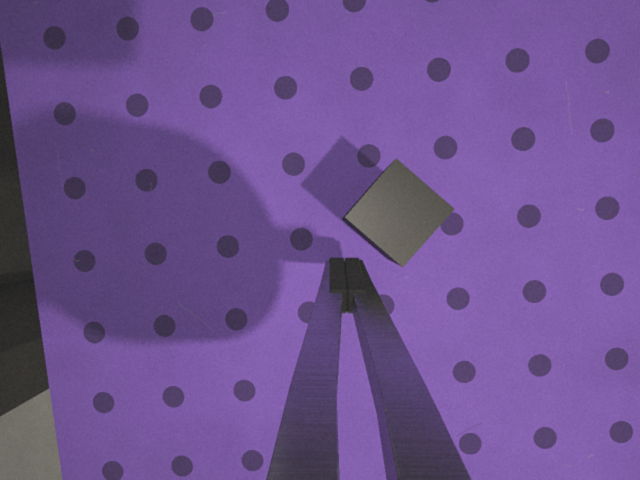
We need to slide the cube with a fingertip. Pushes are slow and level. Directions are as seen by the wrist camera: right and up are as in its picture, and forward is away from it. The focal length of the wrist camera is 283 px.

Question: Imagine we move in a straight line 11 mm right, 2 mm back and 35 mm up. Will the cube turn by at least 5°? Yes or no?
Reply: Yes

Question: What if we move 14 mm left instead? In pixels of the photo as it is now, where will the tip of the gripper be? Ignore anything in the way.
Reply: [314, 267]

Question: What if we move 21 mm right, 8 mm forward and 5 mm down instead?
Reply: [383, 274]

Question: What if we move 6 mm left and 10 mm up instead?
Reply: [331, 247]

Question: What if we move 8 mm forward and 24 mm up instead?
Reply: [342, 220]
